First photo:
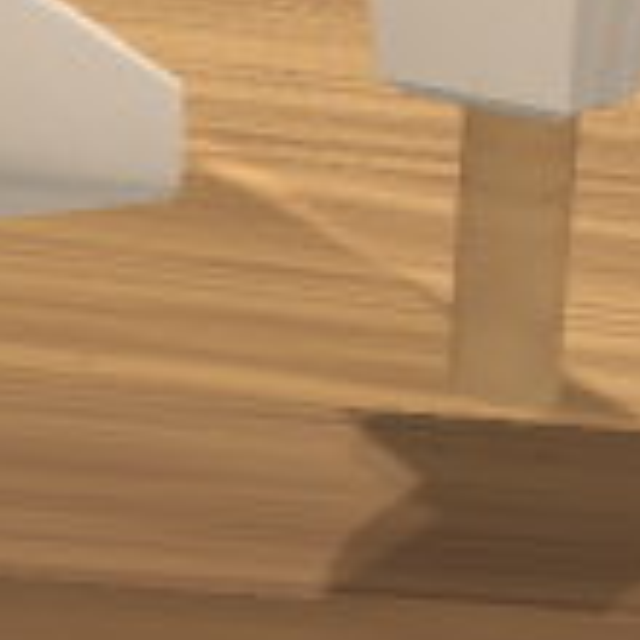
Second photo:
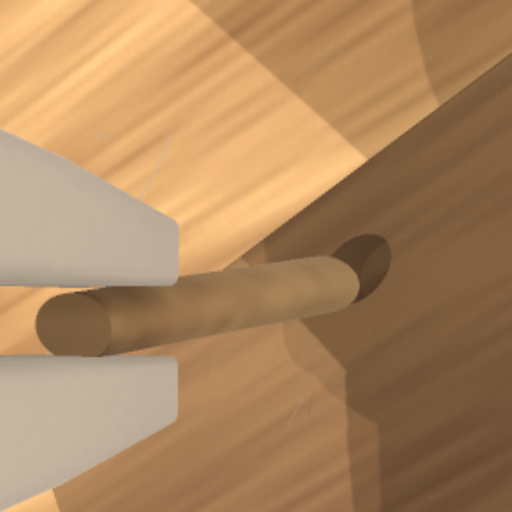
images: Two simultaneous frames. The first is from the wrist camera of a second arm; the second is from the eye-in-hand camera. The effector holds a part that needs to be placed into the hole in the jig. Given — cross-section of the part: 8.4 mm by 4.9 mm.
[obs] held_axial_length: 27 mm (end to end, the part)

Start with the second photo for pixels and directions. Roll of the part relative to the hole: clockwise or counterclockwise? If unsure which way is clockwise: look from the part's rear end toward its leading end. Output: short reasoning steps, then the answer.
Across its leading end, its midline runs from [319, 256] to [323, 312]
Matched to the hole, that would run from [309, 259] to [333, 309]
So it's rolled about 27° clockwise
So: clockwise

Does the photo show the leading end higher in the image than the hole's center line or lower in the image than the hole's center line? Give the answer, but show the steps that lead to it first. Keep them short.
Leading end at [321, 284], hole at [354, 270]
Gap along the axis ≈ 5.1 mm
Pushed straight in, it lands at [360, 283]
Its miss has a component of 13.4 px down in the image
Scale that way ≈ 11.36 px/mm
Offset = 13.4 / 11.36 = 1.2 mm
So: lower

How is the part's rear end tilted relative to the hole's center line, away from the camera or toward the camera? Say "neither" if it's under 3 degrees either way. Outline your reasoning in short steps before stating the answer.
If it were straight, the part would be seen about 42° from end-on
It's seen about 42° from end-on
Its rear end leans 42 - 42 = 0°
So: neither

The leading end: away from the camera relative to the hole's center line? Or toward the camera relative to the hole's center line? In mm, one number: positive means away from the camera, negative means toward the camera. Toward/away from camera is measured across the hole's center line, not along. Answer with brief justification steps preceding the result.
The second photo: leading end at [321, 284], hole at [354, 270]
The first photo: leading end at [502, 391], hole at [494, 452]
Let g be the gap along the axis, d the offset away from the second photo's camera, and s the offset downward in the second photo
s ≈ 1.2 mm
In the second photo it looks 2.9 mm out along the axis: 0.65 g + 0.76 d - 0.01 s = 2.9
In the first photo it looks 4.4 mm out along the axis: 0.94 g + 0.13 d - 0.31 s = 4.4
Solving: g = 5.2 mm, d = -0.6 mm
So: -0.6
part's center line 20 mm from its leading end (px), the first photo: [520, 121]
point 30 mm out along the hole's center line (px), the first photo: [536, 41]
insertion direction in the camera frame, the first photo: [-0.11, 0.94, 0.33]
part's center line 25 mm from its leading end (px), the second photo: [92, 323]
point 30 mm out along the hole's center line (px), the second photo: [85, 275]
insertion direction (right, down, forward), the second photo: [0.62, -0.03, 0.78]
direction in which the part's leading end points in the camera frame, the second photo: [0.61, -0.12, 0.78]
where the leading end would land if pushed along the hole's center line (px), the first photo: [495, 459]
